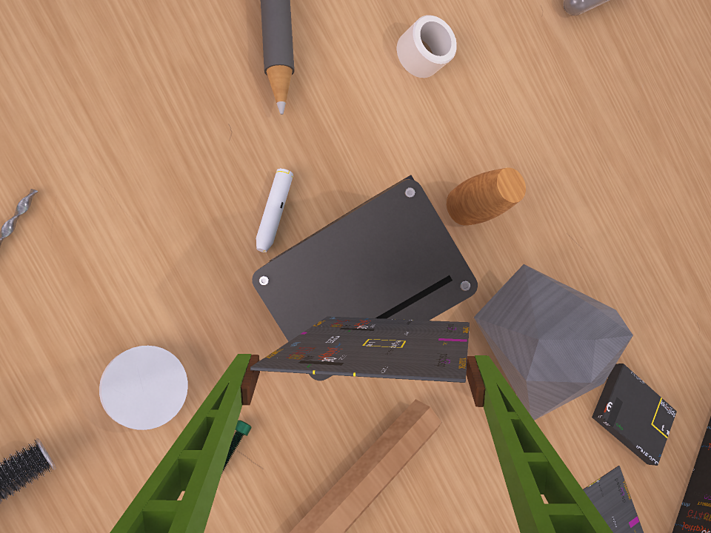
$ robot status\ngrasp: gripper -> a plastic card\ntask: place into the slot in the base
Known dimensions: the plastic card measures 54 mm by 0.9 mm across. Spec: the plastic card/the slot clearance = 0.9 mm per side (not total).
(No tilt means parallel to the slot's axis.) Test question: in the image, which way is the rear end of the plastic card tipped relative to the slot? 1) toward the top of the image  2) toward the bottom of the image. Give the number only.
1
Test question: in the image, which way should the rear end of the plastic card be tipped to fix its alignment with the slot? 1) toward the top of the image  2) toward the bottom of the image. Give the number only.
2
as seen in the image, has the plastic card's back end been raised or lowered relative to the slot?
it's been raised.
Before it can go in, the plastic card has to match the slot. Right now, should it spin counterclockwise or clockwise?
counterclockwise
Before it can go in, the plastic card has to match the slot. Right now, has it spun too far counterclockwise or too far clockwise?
clockwise
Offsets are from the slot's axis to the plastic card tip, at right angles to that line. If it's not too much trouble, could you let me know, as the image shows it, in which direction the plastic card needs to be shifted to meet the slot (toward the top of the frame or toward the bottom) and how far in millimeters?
Toward the bottom of the frame, 4.0 mm
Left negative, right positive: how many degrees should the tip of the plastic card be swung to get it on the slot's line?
-7°
